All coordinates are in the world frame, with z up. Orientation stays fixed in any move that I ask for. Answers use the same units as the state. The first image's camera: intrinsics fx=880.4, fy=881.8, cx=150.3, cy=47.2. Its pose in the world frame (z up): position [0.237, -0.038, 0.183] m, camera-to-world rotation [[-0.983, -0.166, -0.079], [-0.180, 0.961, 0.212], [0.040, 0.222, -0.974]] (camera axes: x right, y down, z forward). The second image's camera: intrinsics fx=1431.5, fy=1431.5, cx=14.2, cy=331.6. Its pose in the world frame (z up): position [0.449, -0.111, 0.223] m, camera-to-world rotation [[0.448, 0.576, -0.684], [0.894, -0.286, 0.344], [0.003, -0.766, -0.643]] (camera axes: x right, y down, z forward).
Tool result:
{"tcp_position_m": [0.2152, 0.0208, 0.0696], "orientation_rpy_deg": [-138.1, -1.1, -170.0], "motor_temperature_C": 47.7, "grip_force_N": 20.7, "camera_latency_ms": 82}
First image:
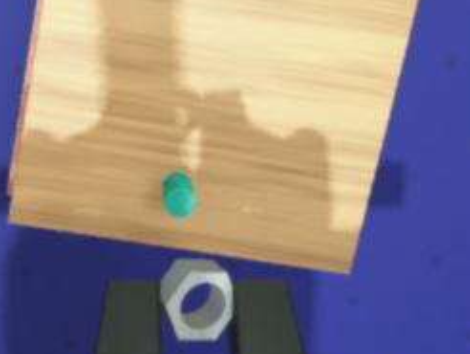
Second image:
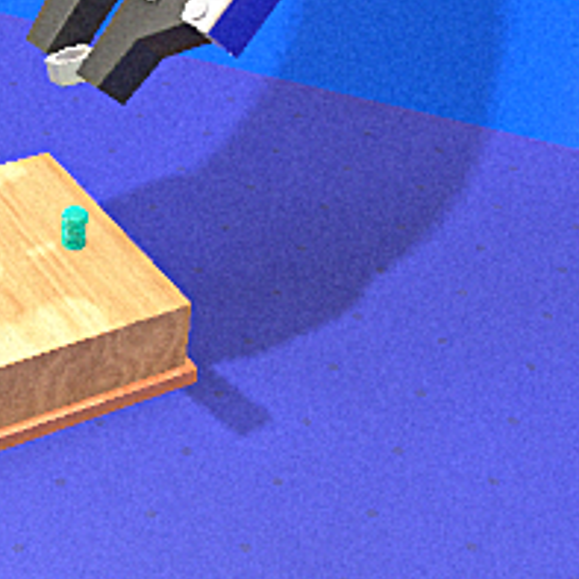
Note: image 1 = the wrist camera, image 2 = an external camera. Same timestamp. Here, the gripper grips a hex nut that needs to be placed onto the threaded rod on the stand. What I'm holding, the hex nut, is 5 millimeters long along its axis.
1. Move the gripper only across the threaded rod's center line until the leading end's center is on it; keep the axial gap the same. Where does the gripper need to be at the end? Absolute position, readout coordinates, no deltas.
[0.2133, 0.0229, 0.0696]

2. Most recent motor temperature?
47.7 C

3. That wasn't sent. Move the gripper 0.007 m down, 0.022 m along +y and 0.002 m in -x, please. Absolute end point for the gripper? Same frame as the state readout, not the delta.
[0.2132, 0.0428, 0.0626]
